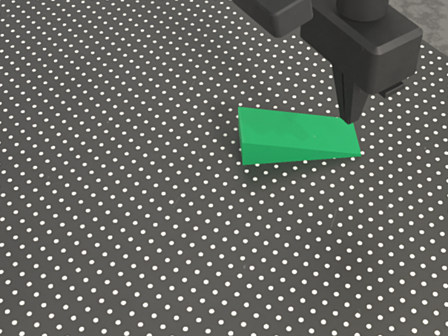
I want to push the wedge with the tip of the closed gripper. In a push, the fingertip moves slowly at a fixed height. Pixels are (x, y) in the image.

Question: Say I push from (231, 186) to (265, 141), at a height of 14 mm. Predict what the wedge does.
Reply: It slides, and turns clockwise by about 20° (seen from above).
